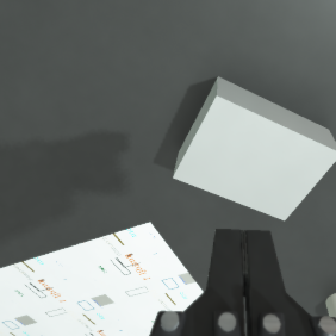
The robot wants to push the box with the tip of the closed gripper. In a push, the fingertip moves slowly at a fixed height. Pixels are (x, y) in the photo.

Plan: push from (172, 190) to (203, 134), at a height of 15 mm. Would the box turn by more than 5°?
Yes
